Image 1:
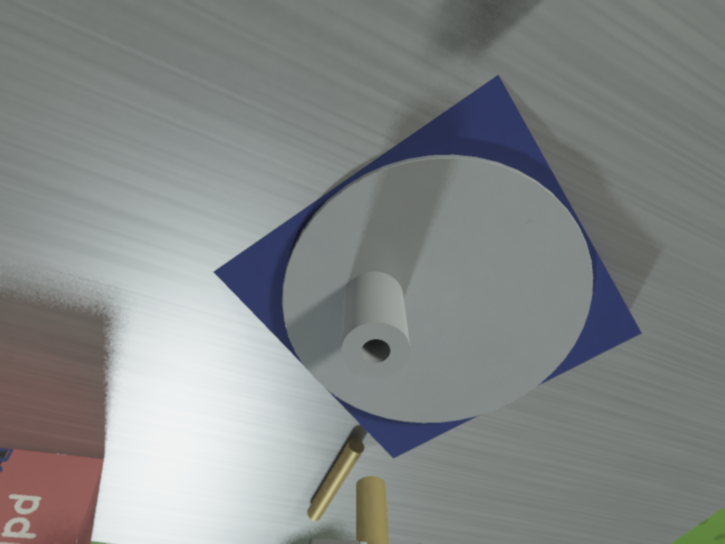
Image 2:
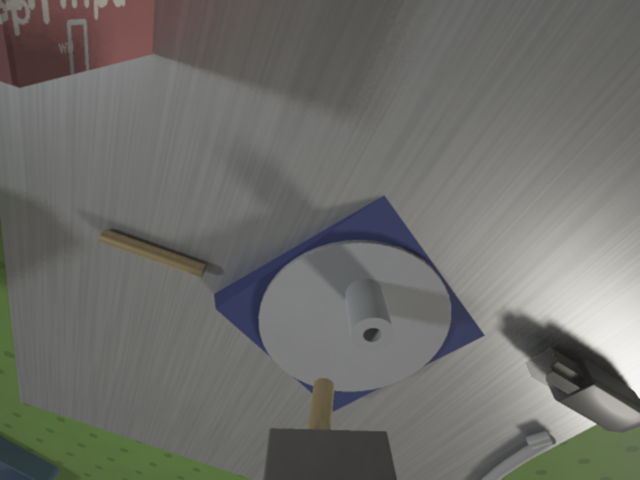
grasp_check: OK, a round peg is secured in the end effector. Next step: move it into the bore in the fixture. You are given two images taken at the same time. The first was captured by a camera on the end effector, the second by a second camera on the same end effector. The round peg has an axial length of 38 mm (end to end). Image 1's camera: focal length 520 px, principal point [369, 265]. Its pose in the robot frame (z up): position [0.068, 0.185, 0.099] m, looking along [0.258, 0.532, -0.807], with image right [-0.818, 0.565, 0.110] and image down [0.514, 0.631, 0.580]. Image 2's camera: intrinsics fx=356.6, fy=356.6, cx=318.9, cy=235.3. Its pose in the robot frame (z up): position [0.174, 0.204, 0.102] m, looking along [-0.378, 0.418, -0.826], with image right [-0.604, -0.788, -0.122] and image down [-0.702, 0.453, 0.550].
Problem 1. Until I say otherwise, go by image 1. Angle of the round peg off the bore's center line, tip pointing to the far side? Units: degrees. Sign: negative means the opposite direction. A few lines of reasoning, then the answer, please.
Tip at [370, 484]
10 mm back along its center line: [372, 541]
If it were straight, that would be at [371, 537]
The difference has a component of 4.9 px to the far side
At about 3.98 px/mm, that's 4.9 / 3.98 = 1.2 mm
Its back end leans asin(1.2 / 10) = 7° that way, so its tip points to the near side
Final answer: -7

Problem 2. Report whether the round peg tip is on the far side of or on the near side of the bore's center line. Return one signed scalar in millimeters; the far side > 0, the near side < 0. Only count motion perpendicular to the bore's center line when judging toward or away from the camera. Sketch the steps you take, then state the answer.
Image 1: tip at [370, 484], bore at [375, 351]
Image 2: tip at [324, 384], bore at [372, 334]
Let g be the gap along the axis, d the offset away from image 1's camera, and s the offset to the right in image 1
s ≈ -1.6 mm
In image 1 it looks 23.3 mm out along the axis: 0.6 g + 0.8 d + 0.01 s = 23.3
In image 2 it looks 10.1 mm out along the axis: 0.69 g - 0.11 d + 0.71 s = 10.1
Solving: g = 18.7 mm, d = 15.1 mm
Final answer: 15.1
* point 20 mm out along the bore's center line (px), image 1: [378, 426]
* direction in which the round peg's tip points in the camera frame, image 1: [-0.03, -0.57, 0.82]
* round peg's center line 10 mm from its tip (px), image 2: [319, 421]
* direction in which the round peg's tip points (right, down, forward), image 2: [0.11, -0.48, 0.87]
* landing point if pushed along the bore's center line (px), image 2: [322, 333]
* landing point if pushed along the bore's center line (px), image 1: [369, 409]

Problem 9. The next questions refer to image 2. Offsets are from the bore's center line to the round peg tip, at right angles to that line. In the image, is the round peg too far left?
Yes

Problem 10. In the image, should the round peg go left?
No

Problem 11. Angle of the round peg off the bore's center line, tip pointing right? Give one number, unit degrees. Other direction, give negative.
7

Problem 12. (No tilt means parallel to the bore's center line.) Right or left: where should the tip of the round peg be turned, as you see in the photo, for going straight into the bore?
left
